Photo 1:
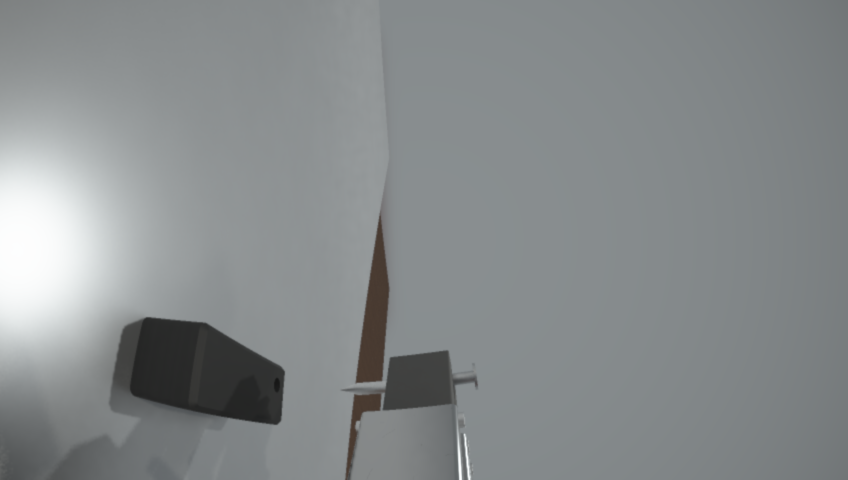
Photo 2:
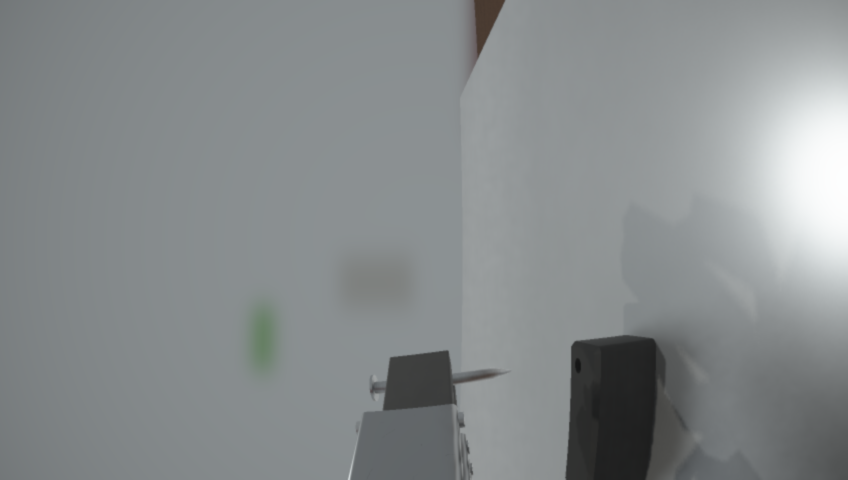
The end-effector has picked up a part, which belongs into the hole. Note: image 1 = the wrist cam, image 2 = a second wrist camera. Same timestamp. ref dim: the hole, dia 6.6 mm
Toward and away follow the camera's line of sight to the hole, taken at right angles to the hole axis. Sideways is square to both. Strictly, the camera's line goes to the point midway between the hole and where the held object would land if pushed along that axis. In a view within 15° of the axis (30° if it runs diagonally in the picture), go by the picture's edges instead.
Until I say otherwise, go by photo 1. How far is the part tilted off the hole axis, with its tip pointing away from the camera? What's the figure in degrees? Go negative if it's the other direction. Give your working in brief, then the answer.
If it were straight, the part would be seen about 76° from end-on
It's seen about 70° from end-on
Its back end leans 76 - 70 = 6° closer to the camera, so its tip points farther from the camera
So: 6
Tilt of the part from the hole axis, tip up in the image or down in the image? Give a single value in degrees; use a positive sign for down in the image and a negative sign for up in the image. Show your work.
Tip at [341, 390]
50 mm back along its center line: [463, 377]
If it were straight, that would be at [464, 389]
The difference has a component of 11.4 px up in the image
At about 2.47 px/mm, that's 11.4 / 2.47 = 4.6 mm
Its back end leans asin(4.6 / 50) = 5° that way, so its tip points down in the image
So: 5
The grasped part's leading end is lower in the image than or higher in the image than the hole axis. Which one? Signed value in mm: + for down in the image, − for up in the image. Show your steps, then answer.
Tip at [341, 390], hole at [277, 385]
Gap along the axis ≈ 28.3 mm
Pushed straight in, it lands at [277, 385]
Its miss has a component of 0.5 px down in the image
Scale that way ≈ 2.29 px/mm
Offset = 0.5 / 2.29 = 0.2 mm
So: 0.2
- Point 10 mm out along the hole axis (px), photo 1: [298, 387]
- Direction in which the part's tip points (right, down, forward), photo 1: [-0.99, 0.16, 0.07]
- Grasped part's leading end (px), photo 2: [511, 370]
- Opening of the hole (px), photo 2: [577, 365]
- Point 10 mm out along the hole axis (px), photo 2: [555, 368]
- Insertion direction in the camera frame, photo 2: [1.00, -0.02, -0.02]
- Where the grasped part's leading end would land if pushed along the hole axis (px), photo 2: [578, 363]
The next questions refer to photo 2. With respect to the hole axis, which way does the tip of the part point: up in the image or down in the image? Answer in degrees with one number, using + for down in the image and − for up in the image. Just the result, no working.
-6
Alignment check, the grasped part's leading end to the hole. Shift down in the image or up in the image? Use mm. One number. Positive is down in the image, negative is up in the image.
0.8
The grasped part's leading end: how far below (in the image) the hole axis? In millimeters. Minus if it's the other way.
-0.8
